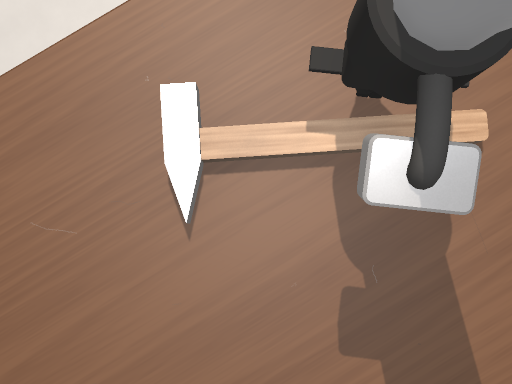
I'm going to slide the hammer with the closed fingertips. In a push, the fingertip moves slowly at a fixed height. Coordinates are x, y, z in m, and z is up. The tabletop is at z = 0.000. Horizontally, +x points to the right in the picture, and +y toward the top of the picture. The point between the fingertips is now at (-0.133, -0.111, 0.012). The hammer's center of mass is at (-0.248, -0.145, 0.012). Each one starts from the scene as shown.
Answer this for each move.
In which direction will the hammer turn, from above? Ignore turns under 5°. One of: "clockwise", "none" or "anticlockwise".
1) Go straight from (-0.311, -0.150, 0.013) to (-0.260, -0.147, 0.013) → none
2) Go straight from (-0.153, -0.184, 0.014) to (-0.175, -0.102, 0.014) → anticlockwise
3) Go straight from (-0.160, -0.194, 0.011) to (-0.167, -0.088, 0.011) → anticlockwise
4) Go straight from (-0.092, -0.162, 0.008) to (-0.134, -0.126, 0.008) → anticlockwise
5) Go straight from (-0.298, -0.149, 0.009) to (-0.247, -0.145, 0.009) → none
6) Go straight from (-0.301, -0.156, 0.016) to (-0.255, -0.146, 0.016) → none
